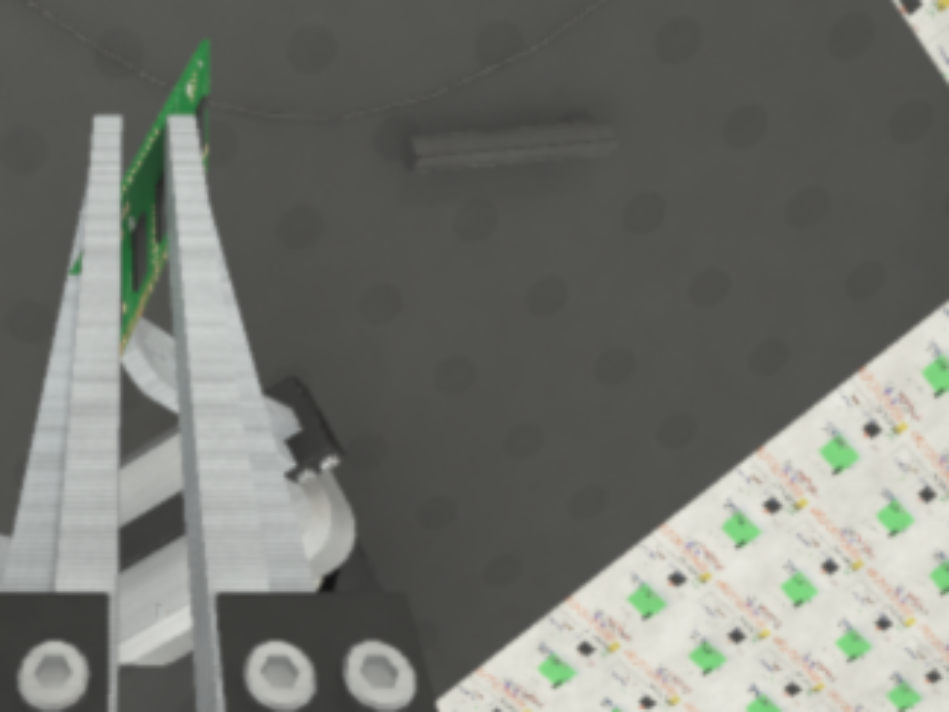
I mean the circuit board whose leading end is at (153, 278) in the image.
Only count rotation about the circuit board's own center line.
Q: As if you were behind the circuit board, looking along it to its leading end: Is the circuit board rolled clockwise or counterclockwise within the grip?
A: clockwise
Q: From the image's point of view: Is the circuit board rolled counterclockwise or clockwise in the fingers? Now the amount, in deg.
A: 19 deg clockwise
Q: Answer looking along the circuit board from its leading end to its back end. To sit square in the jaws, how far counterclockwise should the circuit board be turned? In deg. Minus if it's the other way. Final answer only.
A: -19
